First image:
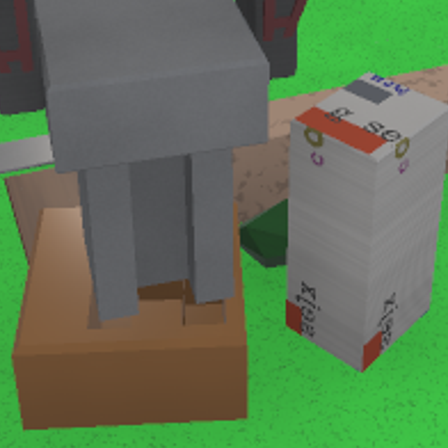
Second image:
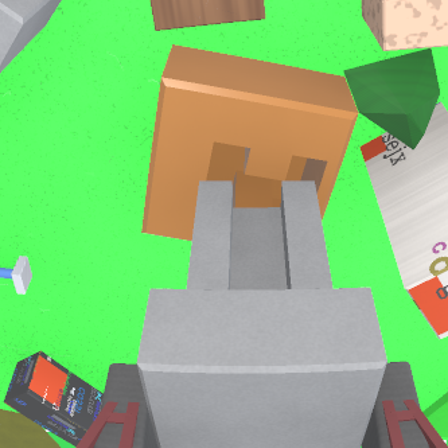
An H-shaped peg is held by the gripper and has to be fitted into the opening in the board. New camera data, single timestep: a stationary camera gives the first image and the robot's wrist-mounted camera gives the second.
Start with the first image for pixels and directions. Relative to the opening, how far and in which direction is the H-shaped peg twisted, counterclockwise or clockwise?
It's twisted 11° counterclockwise.

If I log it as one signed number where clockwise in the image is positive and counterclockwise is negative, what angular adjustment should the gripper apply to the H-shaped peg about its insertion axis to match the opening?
11°

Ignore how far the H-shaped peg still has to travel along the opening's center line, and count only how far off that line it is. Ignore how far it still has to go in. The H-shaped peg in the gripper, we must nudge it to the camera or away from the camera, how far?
Away from the camera, 4.3 mm.

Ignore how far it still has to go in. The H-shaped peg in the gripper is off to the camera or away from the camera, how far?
To the camera, 4.3 mm.

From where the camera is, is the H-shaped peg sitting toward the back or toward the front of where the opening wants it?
front
